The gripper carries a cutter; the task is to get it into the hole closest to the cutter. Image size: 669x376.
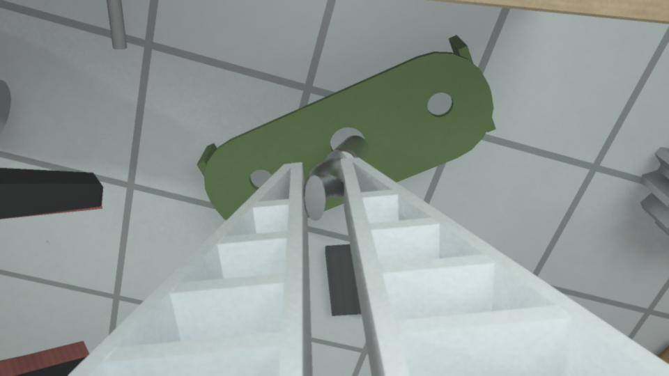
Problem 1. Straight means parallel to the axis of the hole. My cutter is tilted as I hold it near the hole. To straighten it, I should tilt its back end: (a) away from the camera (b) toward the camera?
a
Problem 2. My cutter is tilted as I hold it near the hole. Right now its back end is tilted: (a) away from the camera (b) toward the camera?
b
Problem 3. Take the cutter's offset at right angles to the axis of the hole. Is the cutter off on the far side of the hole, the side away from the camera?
Yes
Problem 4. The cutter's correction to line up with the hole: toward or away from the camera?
Toward
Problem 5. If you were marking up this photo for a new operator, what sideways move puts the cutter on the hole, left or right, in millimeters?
Left, 2.4 mm
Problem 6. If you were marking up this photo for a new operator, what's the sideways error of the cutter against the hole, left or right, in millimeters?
Right, 2.4 mm
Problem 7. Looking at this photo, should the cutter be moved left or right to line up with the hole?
It should be moved left.
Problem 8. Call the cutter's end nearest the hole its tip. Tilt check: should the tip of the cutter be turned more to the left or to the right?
left
